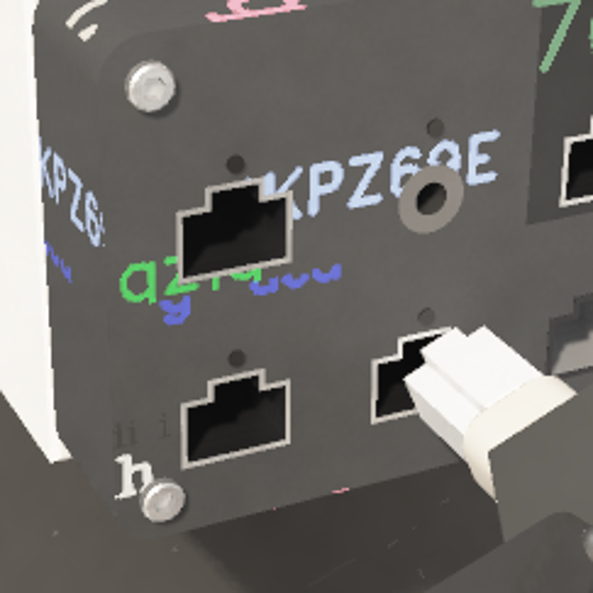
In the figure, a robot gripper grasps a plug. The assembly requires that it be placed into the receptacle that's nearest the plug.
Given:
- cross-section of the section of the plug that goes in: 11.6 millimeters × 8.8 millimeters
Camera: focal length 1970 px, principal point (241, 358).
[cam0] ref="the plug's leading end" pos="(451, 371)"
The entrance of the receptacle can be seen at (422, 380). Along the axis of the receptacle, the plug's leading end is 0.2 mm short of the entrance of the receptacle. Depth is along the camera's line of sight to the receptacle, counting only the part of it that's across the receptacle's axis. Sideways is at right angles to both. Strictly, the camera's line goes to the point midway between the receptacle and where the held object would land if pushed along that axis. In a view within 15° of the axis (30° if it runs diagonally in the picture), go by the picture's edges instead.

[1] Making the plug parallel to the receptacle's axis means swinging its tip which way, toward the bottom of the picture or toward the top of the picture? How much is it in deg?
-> Up, 0.3°
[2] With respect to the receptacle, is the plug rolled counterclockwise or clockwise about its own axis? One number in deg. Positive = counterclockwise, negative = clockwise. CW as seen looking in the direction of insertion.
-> 23.4
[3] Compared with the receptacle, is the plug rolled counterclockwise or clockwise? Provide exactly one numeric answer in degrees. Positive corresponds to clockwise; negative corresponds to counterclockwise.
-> -23.4
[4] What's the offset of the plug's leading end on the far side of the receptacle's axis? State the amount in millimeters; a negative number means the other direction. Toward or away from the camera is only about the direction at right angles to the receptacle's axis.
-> 2.2
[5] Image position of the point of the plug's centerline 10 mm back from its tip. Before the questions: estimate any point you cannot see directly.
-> (494, 410)
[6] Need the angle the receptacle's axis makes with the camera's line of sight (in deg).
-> 41.1°
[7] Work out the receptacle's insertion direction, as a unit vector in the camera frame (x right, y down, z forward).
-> [-0.41, -0.44, 0.80]
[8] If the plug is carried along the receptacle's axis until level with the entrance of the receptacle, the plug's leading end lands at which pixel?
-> (450, 370)
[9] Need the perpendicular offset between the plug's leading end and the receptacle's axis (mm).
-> 3.8 mm
